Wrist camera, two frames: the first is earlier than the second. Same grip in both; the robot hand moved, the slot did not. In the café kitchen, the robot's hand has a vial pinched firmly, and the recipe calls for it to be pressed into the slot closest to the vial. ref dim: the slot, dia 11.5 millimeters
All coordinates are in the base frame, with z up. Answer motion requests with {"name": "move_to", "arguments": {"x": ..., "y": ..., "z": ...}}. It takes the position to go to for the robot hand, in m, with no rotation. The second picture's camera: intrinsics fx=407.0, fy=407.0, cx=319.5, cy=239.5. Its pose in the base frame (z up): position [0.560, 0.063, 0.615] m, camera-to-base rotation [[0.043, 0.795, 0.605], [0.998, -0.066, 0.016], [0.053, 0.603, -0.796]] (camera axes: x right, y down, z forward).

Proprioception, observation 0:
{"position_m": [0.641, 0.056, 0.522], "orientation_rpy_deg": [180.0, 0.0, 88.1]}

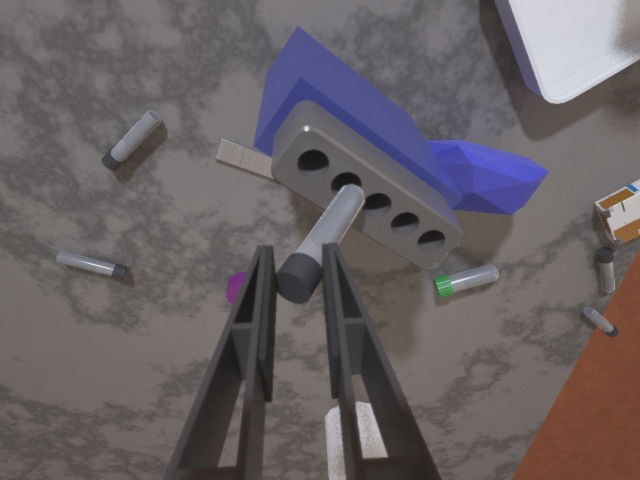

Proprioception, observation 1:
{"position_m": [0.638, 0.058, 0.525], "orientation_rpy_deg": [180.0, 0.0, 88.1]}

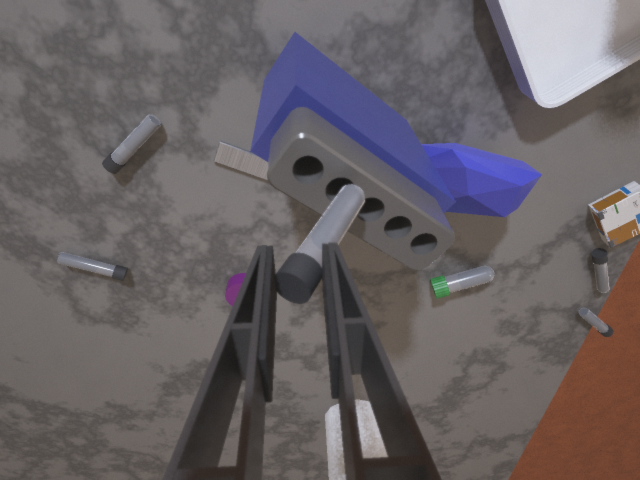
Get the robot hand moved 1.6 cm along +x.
{"name": "move_to", "arguments": {"x": 0.654, "y": 0.058, "z": 0.525}}
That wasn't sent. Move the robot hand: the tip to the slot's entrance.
{"name": "move_to", "arguments": {"x": 0.640, "y": 0.054, "z": 0.518}}
